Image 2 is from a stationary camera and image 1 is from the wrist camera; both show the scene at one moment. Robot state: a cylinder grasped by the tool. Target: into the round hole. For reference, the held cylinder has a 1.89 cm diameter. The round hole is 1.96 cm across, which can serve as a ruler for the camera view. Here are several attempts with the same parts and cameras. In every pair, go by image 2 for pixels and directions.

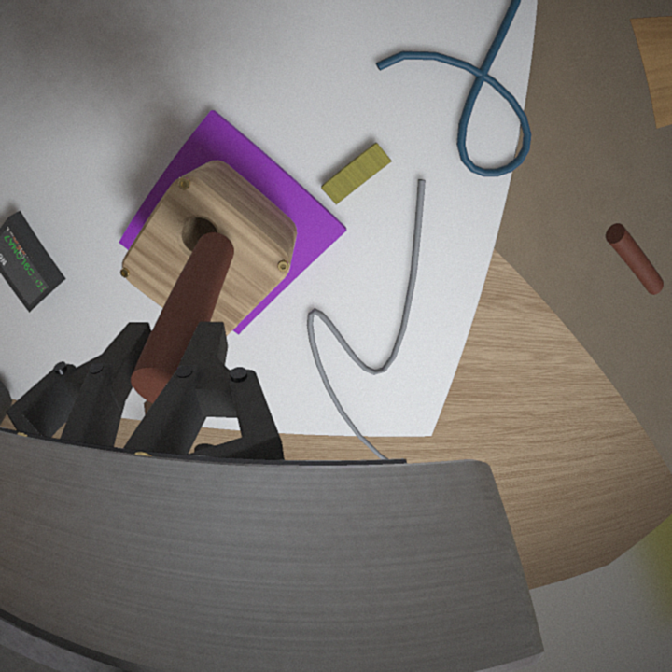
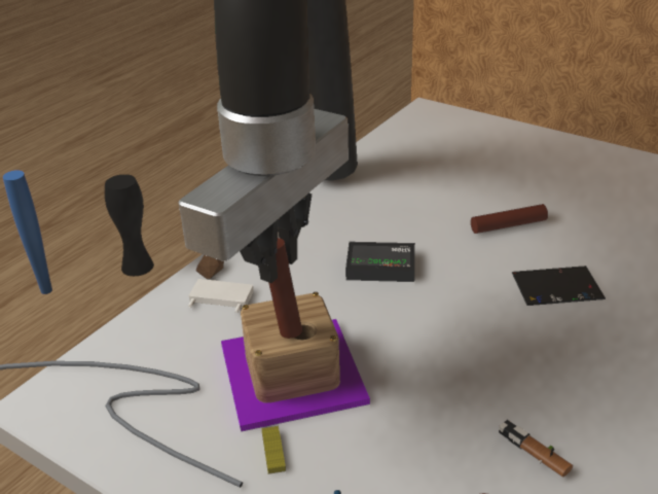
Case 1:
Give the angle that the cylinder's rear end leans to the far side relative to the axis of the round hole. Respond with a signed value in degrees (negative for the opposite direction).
3.7
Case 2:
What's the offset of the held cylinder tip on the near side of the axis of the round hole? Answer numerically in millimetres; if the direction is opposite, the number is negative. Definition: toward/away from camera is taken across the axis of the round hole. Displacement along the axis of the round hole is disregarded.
4
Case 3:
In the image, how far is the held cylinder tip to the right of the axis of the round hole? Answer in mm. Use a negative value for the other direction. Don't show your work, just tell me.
-10
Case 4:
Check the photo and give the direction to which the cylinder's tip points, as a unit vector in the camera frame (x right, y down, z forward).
[0.15, 0.85, 0.51]

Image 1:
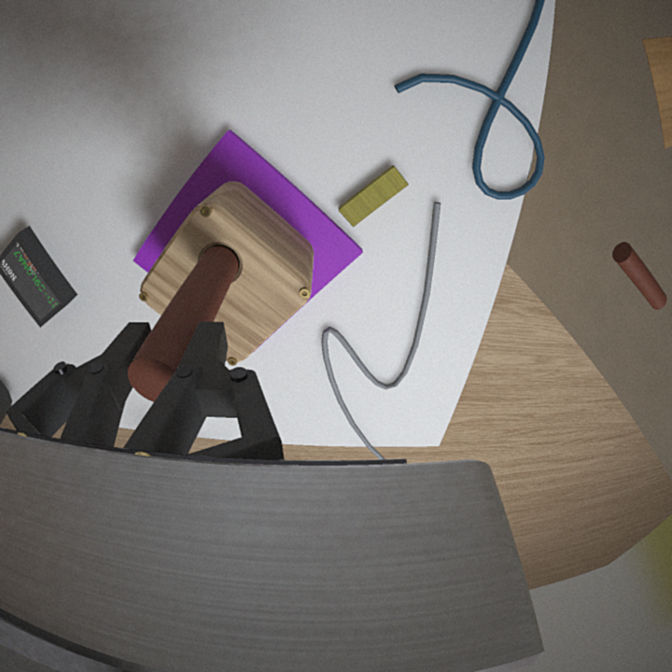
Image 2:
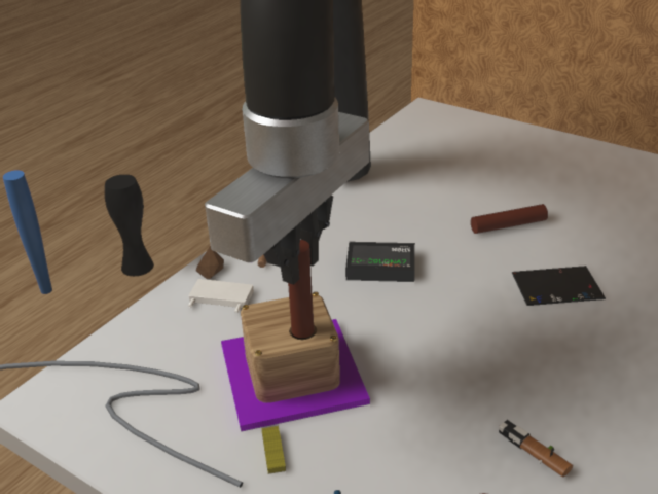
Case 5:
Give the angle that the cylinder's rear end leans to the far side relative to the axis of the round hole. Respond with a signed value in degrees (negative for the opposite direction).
0.1
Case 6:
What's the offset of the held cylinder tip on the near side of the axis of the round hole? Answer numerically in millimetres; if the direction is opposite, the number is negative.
0
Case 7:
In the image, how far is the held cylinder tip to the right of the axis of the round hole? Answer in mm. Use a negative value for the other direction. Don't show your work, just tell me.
0
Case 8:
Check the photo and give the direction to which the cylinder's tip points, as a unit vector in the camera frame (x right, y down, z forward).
[0.03, 0.83, 0.56]

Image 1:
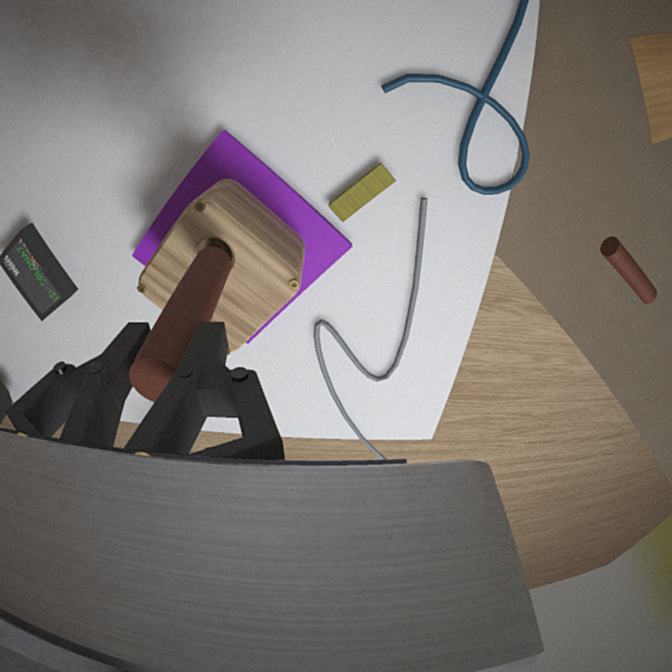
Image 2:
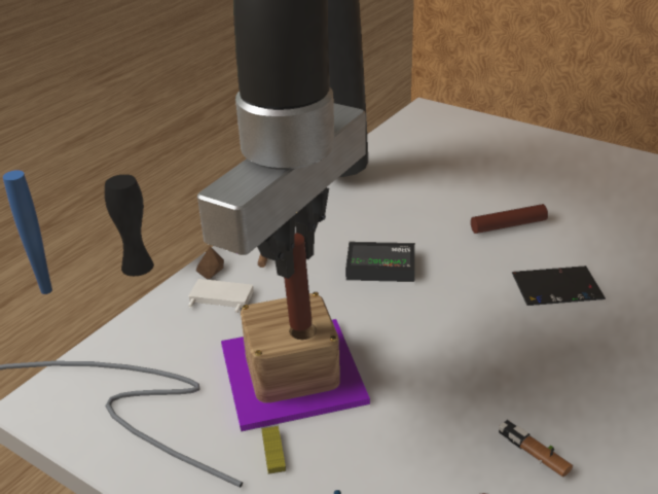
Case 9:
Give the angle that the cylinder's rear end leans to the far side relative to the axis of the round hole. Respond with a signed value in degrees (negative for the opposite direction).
-2.1
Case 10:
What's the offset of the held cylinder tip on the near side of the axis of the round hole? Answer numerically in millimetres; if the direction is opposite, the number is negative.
2
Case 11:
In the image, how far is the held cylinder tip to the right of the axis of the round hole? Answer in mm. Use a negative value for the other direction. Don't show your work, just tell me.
-1
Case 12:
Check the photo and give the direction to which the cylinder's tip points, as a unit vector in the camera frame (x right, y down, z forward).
[0.06, 0.80, 0.59]

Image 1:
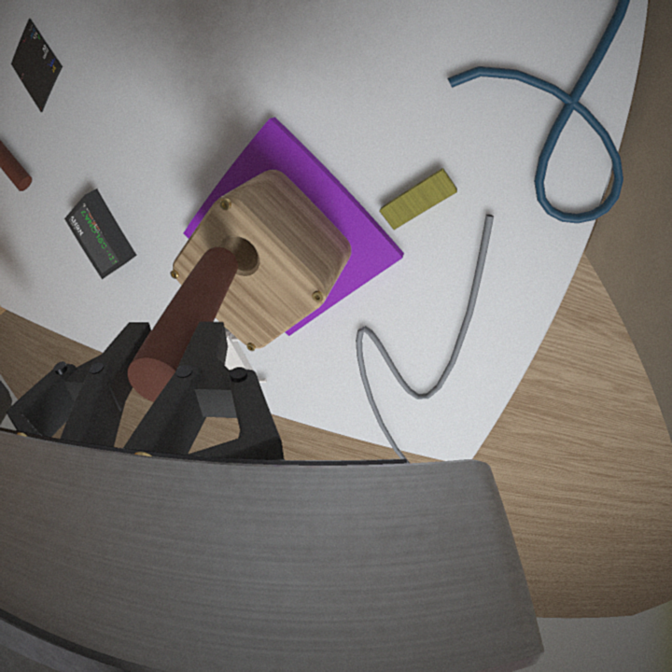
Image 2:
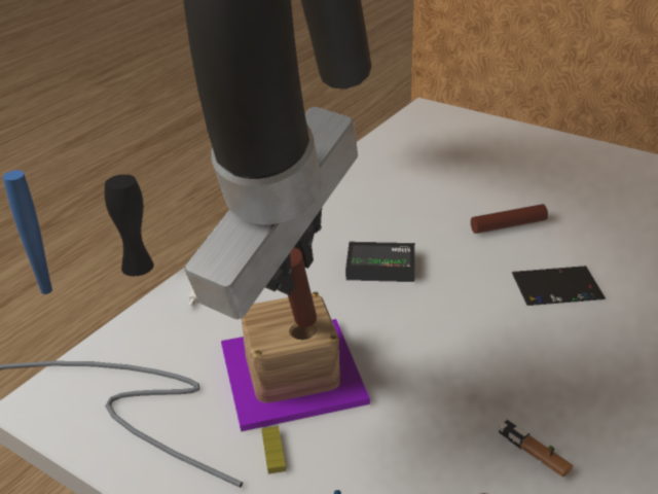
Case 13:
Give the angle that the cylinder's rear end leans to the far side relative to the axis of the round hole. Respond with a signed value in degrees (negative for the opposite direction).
-17.7
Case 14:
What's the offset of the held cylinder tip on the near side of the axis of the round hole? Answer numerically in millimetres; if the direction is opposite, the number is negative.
-6
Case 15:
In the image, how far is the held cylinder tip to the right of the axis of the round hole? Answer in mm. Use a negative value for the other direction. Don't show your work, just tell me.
3
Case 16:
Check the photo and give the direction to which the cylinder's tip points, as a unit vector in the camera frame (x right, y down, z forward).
[0.12, 0.60, 0.79]

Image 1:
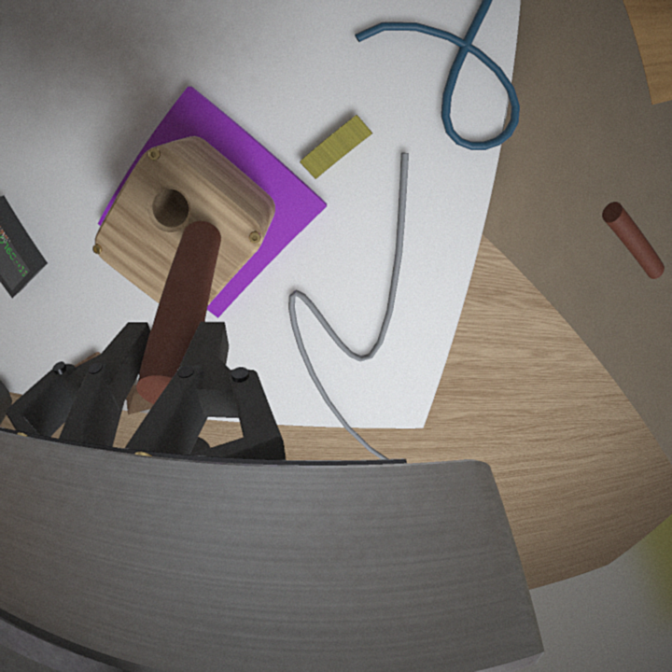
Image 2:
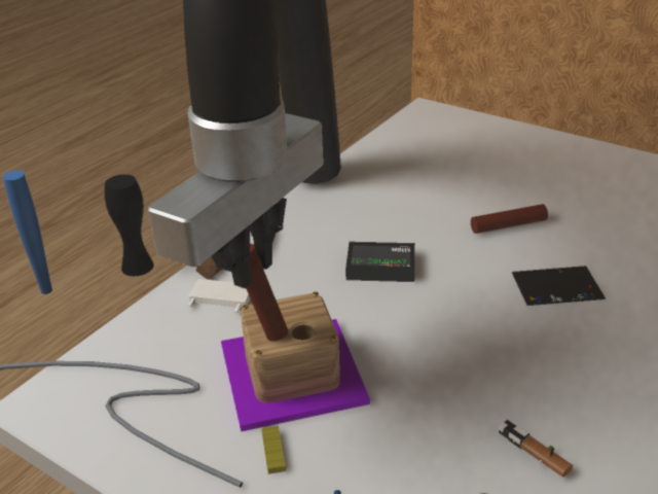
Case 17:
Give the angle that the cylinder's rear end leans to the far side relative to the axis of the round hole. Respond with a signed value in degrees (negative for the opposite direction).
4.1
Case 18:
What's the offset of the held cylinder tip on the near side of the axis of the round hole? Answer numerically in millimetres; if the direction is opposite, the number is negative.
4
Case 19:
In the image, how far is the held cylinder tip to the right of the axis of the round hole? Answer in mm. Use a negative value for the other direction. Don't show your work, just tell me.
-21
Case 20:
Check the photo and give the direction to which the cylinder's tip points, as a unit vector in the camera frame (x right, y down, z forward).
[0.28, 0.82, 0.50]

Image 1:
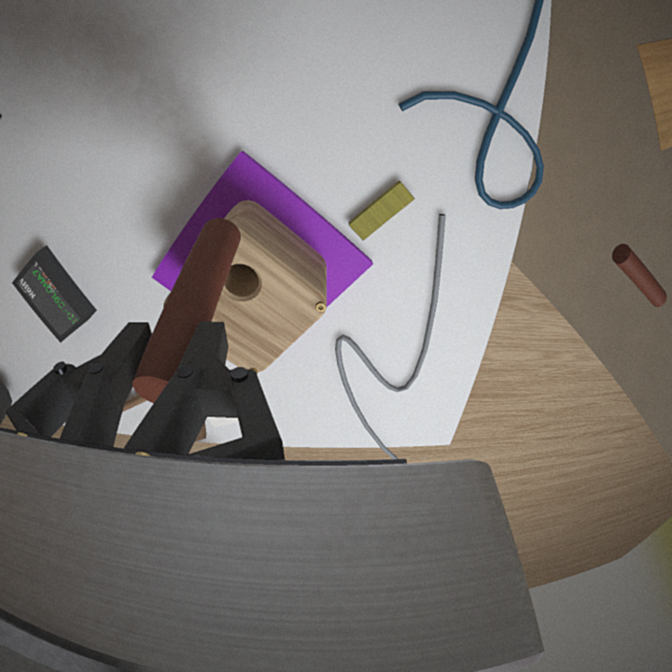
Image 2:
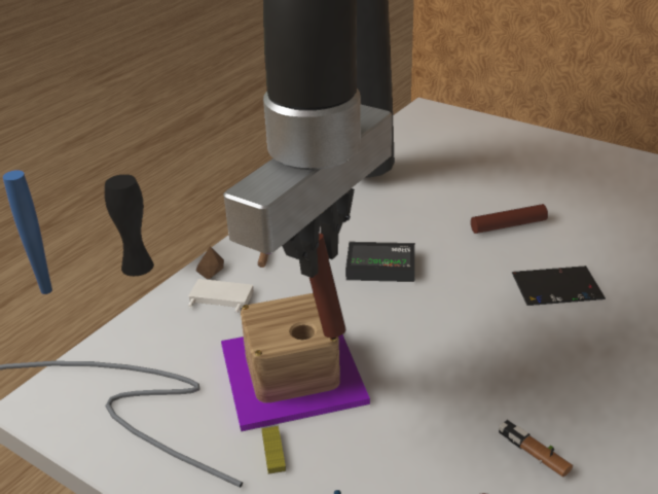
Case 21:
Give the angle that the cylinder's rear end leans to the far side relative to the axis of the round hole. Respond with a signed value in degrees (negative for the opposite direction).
11.1
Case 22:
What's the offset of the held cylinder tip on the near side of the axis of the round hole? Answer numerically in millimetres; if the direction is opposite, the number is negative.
14
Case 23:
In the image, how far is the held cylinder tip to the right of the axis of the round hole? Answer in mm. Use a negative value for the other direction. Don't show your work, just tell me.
26
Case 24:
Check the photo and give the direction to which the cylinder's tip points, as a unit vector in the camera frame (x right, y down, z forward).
[0.22, 0.89, 0.39]
